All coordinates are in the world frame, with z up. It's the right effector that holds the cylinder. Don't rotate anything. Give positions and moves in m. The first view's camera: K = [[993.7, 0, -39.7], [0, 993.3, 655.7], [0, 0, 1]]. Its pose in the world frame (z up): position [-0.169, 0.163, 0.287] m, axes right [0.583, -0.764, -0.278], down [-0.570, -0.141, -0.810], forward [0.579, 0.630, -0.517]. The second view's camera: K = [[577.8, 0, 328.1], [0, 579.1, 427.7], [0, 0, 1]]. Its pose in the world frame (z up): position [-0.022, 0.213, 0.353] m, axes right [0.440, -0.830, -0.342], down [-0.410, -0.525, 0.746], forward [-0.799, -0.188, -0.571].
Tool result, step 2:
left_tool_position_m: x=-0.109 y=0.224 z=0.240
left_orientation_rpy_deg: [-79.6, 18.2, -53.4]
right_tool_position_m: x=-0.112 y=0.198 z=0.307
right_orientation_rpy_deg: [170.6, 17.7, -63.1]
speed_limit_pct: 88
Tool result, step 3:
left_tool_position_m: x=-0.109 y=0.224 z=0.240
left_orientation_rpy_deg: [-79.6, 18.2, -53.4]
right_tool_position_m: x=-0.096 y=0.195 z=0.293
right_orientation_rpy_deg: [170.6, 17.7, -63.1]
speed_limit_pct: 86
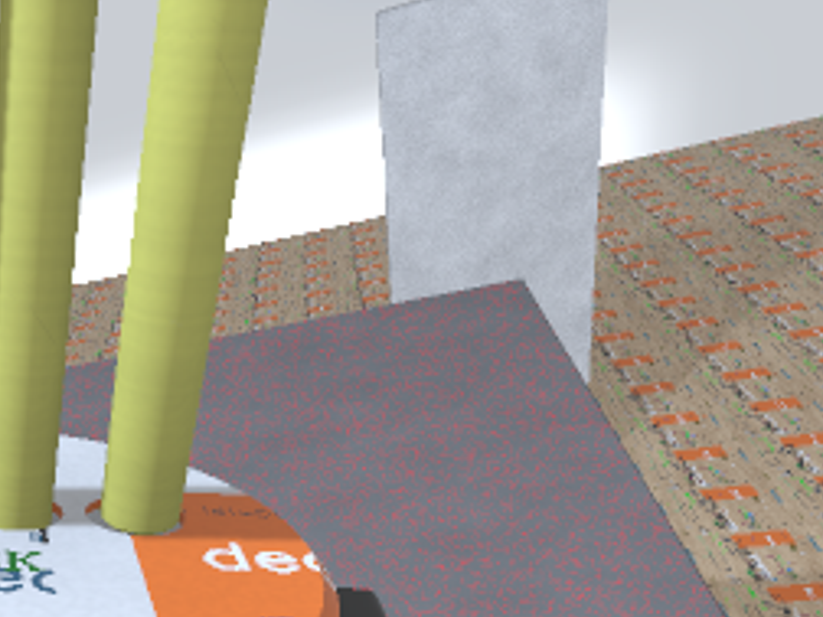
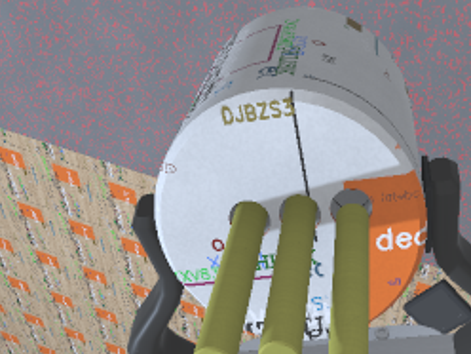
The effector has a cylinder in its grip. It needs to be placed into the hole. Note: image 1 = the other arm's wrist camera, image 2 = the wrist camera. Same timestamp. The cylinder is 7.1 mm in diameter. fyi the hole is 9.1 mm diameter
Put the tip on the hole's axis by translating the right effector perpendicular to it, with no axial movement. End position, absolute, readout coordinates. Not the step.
x=-0.095 y=0.196 z=0.293
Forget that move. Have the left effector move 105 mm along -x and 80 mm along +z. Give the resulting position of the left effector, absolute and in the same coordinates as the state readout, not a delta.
x=-0.214 y=0.224 z=0.320
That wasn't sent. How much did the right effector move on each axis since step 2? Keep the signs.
x=0.016 y=-0.003 z=-0.014
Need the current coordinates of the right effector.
x=-0.096 y=0.195 z=0.293
